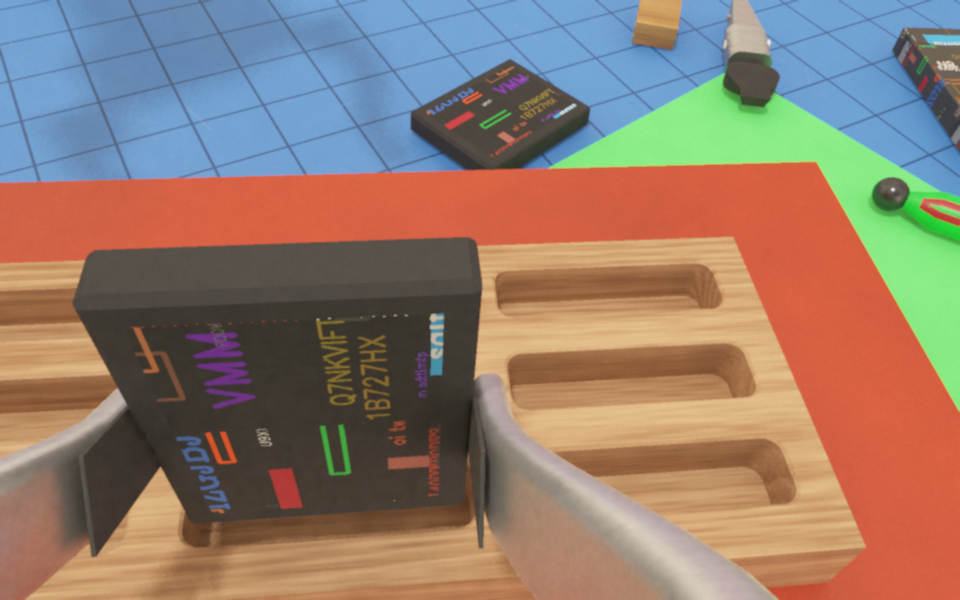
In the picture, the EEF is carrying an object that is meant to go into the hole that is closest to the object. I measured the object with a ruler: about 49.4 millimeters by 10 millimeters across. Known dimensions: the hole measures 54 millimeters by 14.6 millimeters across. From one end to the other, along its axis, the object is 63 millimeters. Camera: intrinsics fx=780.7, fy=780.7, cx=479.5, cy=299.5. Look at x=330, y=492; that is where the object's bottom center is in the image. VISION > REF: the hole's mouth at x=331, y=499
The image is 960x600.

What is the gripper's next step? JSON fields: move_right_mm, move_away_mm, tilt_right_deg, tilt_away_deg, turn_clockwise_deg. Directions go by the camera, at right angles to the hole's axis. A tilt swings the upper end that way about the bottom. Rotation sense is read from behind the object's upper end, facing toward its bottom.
{"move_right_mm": 0.0, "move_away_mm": 0.0, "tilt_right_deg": 0, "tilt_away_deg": 0, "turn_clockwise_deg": 0}
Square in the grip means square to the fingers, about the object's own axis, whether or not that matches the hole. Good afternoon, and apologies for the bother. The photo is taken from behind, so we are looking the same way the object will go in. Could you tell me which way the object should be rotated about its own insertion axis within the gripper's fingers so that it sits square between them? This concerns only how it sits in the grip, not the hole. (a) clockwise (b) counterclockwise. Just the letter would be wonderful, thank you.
a
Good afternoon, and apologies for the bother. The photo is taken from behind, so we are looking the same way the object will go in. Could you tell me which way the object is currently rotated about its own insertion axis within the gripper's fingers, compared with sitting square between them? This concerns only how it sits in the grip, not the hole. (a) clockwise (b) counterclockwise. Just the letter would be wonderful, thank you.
b
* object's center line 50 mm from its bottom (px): x=296, y=327
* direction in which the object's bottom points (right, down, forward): [-0.05, 0.64, 0.77]
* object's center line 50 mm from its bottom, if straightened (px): x=296, y=327
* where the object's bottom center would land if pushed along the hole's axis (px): x=331, y=499
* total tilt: 0°
